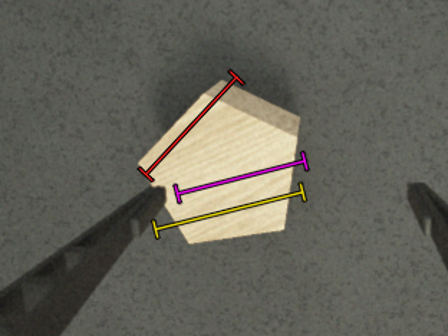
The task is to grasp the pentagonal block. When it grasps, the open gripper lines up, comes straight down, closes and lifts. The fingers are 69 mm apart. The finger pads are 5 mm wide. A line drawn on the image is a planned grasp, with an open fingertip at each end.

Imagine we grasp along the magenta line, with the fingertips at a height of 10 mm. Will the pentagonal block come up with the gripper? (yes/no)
yes
